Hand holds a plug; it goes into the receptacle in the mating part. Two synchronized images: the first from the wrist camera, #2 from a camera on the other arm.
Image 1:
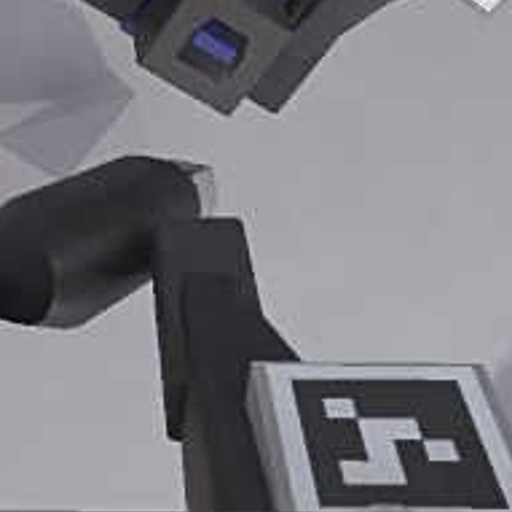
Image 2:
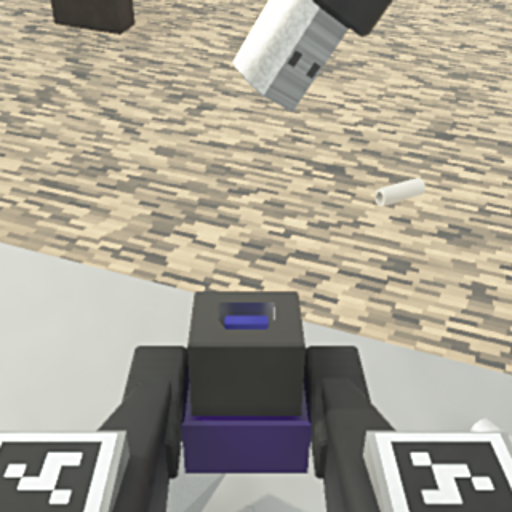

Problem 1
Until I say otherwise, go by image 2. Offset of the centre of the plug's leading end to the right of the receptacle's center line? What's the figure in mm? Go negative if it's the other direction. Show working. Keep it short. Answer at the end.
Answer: Tip at (265, 90), receptacle at (246, 315)
Gap along the axis ≈ 29.8 mm
Pushed straight in, it lands at (262, 291)
Its miss has a component of 15.5 px to the right
Scale that way ≈ 6.49 px/mm
Offset = 15.5 / 6.49 = 2.4 mm
=> 2.4
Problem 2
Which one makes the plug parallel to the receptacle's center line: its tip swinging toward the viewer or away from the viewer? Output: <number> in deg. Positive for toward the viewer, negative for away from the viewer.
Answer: 0
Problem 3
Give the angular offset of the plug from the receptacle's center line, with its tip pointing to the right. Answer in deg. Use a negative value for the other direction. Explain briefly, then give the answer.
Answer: Tip at (265, 90)
10 mm back along its center line: (311, 18)
If it were straight, that would be at (266, 3)
The difference has a component of 45.0 px to the right
At about 8.11 px/mm, that's 45.0 / 8.11 = 5.5 mm
Its back end leans asin(5.5 / 10) = 33° that way, so its tip points to the left
=> -33
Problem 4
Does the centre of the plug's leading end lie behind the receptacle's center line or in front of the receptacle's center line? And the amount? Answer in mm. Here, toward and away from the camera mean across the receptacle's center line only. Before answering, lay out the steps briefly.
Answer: Image 2: tip at (265, 90), receptacle at (246, 315)
Image 1: tip at (188, 190), receptacle at (215, 49)
Let g be the gap along the axis, d the offset away from image 2's camera, and s the offset to the right in image 2
s ≈ 2.4 mm
In image 2 it looks 29.4 mm out along the axis: 0.86 g + 0.5 d - 0.01 s = 29.4
In image 1 it looks -7.1 mm across the axis (right is positive): -0.75 d - 0.66 s = -7.1
Solving: g = 29.9 mm, d = 7.4 mm
=> behind, 7.4 mm
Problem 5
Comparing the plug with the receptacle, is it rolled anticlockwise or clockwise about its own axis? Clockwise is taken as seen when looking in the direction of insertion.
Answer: anticlockwise
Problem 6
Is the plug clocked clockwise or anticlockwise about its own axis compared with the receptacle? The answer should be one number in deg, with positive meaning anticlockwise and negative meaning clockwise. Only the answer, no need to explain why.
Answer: 31
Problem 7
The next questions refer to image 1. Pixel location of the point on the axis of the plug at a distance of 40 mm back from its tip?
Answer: (25, 272)
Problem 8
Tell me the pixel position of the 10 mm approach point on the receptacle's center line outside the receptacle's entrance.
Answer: (222, 81)
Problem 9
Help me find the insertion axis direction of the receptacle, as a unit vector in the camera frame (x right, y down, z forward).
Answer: [-0.01, -0.61, 0.79]
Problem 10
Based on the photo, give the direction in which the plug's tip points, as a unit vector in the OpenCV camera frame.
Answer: [0.46, -0.27, 0.85]
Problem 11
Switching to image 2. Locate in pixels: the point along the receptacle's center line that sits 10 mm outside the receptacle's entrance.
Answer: (246, 253)
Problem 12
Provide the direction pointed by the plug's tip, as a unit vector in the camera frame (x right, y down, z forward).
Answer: [-0.55, 0.67, 0.50]
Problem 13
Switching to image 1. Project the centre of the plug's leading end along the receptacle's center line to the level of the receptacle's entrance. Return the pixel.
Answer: (171, 81)
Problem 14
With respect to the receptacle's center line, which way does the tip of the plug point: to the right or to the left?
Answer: right
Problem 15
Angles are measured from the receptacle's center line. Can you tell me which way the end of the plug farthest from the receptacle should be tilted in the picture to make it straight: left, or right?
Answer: Right
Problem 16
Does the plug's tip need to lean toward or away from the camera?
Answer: It needs to lean toward the camera.
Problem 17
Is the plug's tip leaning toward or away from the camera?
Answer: It's leaning away from the camera.
